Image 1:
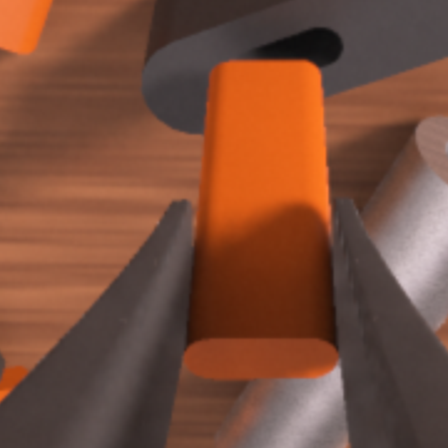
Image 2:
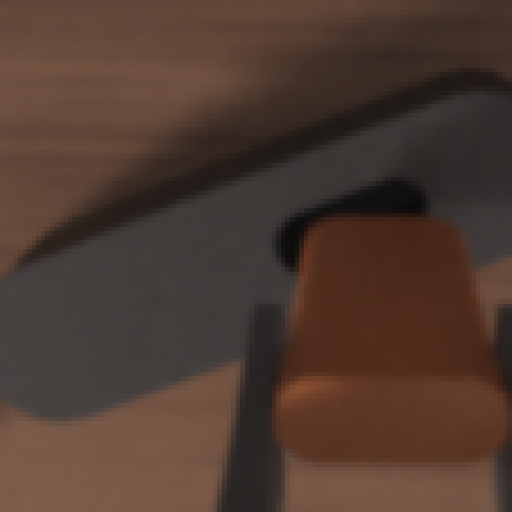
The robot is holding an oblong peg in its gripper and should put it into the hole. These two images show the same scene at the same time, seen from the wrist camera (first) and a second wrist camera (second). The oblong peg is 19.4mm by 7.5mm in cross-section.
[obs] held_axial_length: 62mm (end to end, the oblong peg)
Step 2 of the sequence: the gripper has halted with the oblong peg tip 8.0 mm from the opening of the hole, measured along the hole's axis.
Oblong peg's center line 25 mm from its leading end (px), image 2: x=387, y=302
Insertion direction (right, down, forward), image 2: [0.00, -0.24, 0.97]
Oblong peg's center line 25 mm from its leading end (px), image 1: x=263, y=170
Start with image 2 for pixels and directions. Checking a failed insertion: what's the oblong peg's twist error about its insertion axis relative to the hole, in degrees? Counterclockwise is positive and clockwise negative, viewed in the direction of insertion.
-22°
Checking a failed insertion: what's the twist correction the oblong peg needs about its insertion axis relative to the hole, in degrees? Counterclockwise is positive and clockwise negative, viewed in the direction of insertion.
22°
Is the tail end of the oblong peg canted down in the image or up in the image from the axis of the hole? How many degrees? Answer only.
0°
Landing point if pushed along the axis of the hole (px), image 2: x=384, y=233
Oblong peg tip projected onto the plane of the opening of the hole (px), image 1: x=265, y=54
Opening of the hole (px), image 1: x=288, y=57
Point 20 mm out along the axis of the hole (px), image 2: x=349, y=265
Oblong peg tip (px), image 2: x=385, y=248
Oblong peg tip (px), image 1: x=265, y=79
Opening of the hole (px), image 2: x=351, y=227
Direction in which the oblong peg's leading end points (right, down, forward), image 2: [0.00, -0.24, 0.97]
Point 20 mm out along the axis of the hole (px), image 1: x=289, y=124
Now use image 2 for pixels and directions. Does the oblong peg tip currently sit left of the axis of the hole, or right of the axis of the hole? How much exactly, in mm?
4 mm right
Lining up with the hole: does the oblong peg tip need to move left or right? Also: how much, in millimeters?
4 mm left
